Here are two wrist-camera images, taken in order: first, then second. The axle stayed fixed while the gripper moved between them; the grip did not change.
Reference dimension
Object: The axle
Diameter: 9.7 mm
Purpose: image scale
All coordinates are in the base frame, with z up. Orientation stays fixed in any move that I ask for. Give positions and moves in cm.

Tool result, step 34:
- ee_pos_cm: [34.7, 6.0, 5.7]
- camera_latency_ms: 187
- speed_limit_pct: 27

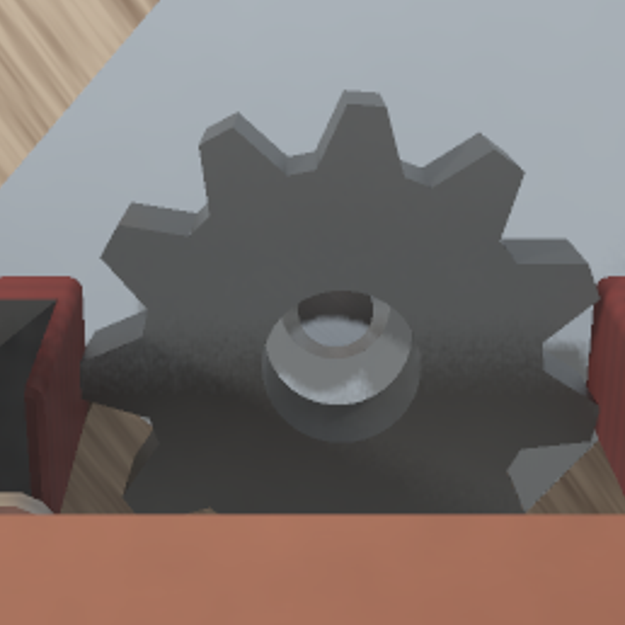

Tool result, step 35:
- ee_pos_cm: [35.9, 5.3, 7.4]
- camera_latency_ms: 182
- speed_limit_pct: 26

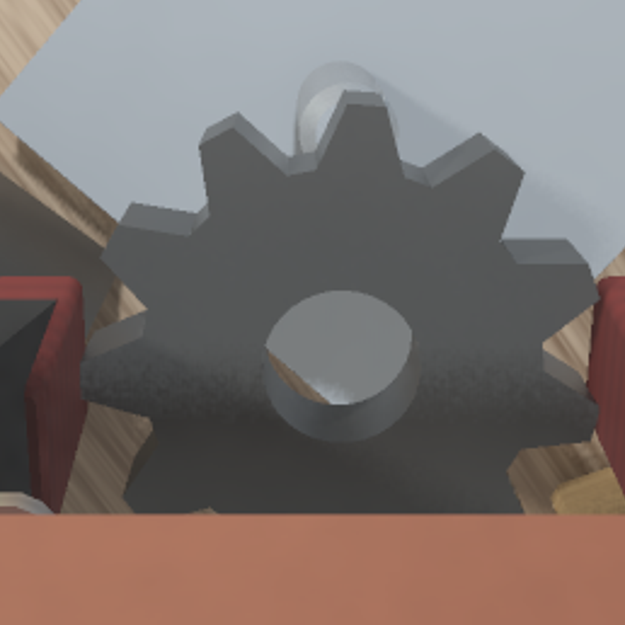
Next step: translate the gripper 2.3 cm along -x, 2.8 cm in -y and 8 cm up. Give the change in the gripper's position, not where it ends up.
[-2.3, -2.8, 8.0]
